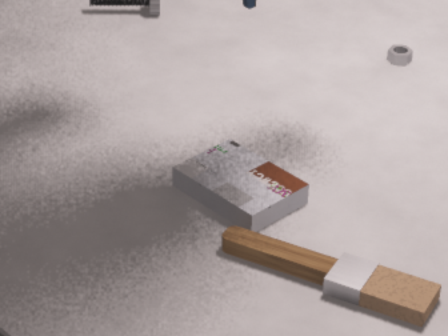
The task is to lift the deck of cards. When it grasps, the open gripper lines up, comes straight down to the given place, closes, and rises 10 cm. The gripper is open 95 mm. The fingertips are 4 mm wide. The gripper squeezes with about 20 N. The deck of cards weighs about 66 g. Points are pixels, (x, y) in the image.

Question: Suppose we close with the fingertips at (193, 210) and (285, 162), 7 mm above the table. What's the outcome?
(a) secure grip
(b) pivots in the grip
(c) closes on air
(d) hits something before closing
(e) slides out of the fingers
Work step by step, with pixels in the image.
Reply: Way in: clear.
The fingers overlap it by 10 mm from their tips.
Width at the pads: 58 mm
Once gripped, the pads press on it head-on.
Weight: about 66 g
Center of mass: (240, 184), 2 mm horizontally from the middle of where it's gripped
The pads can hold that.
Answer: a
